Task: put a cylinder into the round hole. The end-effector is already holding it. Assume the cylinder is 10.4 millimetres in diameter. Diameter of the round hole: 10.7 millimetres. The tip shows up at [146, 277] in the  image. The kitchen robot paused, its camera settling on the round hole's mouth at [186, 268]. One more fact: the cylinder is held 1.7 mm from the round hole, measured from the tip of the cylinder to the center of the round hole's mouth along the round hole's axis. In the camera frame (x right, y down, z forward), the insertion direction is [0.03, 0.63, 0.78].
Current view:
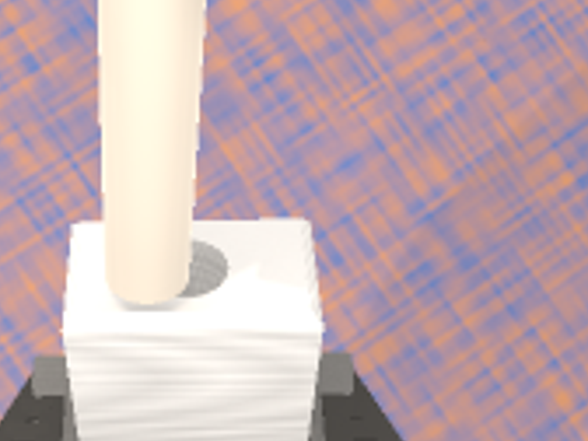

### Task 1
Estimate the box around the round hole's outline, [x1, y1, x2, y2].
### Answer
[144, 239, 228, 297]

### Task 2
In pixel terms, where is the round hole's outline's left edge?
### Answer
[144, 269]

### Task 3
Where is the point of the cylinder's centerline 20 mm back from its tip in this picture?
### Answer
[149, 140]

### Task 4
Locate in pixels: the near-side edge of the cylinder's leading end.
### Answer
[147, 304]

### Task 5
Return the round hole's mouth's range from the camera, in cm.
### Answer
13.0 cm

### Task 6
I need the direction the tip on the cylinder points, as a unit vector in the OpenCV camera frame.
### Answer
[-0.03, 0.63, 0.77]

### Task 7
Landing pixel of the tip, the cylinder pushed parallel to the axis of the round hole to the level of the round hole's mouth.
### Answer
[147, 287]

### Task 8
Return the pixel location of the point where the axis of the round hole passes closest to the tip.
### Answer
[186, 258]

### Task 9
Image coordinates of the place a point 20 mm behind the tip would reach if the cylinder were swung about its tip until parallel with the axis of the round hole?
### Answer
[139, 140]

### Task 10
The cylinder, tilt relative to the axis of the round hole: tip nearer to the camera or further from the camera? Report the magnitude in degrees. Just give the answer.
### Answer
0.3 deg nearer

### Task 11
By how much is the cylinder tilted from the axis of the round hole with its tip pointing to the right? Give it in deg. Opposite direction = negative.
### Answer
-3.1

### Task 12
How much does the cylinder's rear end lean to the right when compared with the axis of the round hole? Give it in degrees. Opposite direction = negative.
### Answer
+3.1

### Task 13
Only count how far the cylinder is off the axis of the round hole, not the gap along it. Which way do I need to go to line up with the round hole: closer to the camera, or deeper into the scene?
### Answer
Deeper into the scene.

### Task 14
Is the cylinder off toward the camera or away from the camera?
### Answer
toward the camera
